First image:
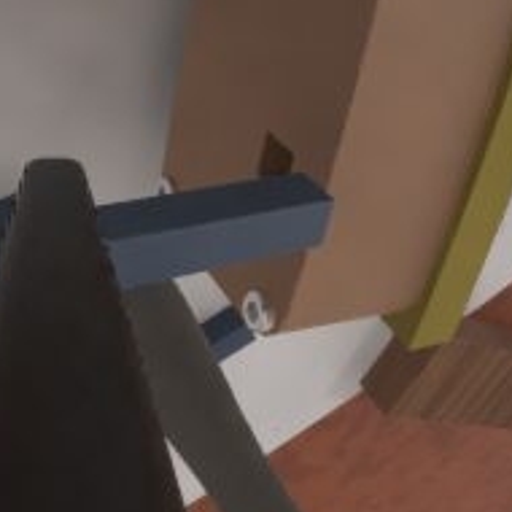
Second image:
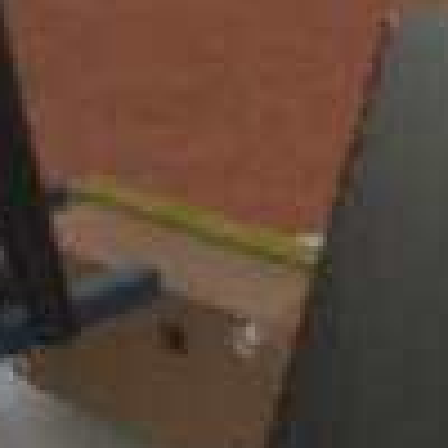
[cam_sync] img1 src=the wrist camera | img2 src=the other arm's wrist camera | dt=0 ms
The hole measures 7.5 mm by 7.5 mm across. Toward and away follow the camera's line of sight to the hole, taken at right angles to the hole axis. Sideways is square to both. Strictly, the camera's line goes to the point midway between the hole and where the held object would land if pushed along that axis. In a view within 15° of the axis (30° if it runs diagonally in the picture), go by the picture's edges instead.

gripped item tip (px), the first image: x=310, y=208
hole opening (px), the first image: x=274, y=164
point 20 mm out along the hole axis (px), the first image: x=151, y=175
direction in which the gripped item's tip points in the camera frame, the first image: [0.90, -0.18, 0.39]
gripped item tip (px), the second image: x=148, y=279
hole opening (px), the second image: x=172, y=337
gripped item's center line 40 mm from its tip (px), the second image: x=19, y=329
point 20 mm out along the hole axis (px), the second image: x=114, y=370
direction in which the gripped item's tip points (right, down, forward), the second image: [0.48, -0.17, 0.86]
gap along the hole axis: 4.5 mm
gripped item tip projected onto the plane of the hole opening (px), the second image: x=161, y=272
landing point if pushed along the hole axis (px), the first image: x=338, y=205

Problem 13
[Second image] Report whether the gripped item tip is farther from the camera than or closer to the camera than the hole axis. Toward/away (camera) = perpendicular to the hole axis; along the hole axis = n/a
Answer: closer

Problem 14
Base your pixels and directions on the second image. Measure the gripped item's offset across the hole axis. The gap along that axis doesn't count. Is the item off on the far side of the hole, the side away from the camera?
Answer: No

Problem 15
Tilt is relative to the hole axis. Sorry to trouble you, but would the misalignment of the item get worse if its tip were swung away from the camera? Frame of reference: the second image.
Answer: Yes

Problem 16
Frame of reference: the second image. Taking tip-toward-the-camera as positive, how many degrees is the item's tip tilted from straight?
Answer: -3.6 degrees

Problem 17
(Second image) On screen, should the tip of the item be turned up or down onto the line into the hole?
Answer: up

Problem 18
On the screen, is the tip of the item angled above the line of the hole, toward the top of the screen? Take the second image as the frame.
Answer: No

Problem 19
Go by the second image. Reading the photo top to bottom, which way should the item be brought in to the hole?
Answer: Toward the bottom

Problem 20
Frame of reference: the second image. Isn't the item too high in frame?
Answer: Yes

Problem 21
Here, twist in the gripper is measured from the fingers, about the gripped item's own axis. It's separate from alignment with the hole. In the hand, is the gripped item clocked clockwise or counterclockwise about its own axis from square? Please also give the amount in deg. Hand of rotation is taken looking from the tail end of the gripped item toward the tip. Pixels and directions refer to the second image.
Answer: clockwise, 6.6 degrees
